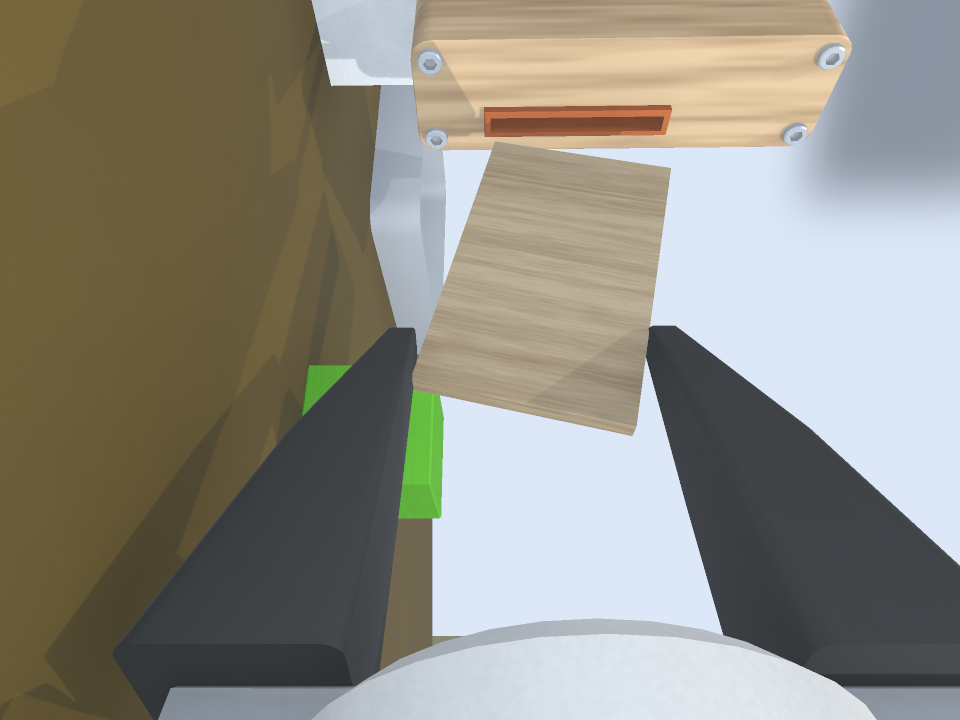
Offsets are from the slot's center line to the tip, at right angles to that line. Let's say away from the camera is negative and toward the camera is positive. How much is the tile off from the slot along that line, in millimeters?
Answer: -2.5 mm
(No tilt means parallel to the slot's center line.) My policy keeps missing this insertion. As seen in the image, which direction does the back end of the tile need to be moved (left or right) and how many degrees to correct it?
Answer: Right, 14 degrees
